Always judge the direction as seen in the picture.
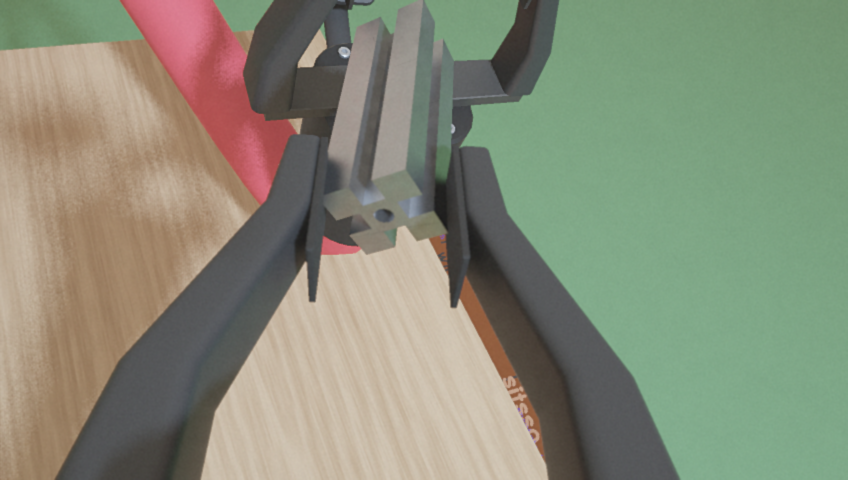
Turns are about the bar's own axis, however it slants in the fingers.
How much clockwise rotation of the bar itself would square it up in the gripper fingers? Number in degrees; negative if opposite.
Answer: 32

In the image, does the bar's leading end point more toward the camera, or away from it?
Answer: Away

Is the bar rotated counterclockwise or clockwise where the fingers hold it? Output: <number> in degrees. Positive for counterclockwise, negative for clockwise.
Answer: 32
